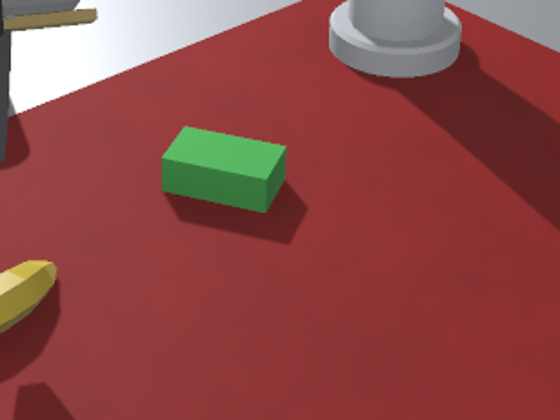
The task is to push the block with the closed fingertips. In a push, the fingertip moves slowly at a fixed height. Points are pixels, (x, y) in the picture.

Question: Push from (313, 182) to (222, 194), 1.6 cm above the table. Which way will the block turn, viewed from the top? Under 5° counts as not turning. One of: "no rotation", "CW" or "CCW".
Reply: CW
